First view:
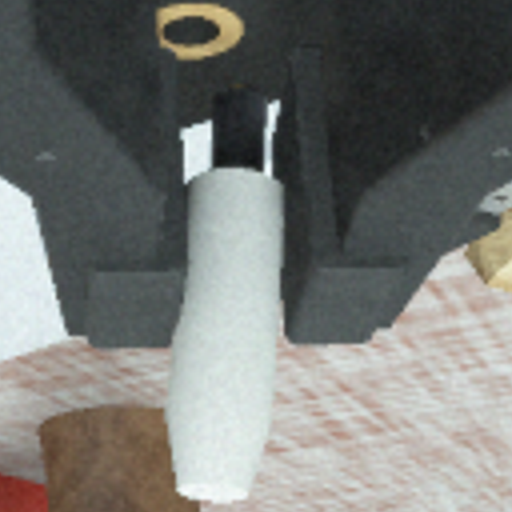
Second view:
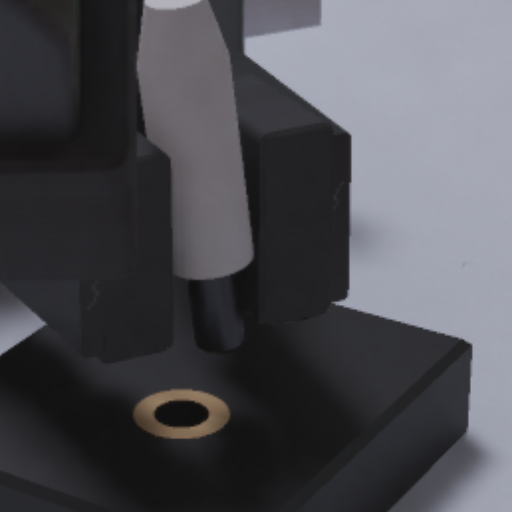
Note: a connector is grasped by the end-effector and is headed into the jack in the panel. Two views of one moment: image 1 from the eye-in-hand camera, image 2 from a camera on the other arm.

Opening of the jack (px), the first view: x=190, y=31
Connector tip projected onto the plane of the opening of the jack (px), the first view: x=236, y=31
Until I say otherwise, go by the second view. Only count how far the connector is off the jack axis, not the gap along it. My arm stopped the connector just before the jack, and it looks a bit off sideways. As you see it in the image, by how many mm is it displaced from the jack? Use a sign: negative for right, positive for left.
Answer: -4.3 mm
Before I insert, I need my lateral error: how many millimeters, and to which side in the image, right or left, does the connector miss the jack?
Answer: 4.3 mm, right
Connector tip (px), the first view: x=241, y=94
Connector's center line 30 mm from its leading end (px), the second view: x=187, y=97
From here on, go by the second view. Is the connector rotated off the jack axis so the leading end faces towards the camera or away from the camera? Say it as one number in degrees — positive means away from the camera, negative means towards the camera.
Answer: 1.8
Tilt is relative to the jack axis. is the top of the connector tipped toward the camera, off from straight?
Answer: yes
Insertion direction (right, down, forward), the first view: [-0.01, -0.93, 0.37]
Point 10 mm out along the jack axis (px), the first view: x=195, y=116
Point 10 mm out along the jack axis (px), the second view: x=181, y=334
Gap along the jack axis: 0.0075 m
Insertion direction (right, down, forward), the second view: [0.01, 0.92, 0.39]
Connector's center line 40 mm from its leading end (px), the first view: x=213, y=480
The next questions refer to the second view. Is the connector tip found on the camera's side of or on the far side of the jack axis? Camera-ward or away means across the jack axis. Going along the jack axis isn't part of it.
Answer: Far side
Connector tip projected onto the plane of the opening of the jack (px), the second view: x=220, y=405
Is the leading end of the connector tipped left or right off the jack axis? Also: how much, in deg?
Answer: Right, 6.8°
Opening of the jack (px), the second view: x=181, y=414
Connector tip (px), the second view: x=220, y=345
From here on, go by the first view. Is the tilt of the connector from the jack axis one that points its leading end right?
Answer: Yes
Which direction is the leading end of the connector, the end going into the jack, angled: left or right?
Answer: right
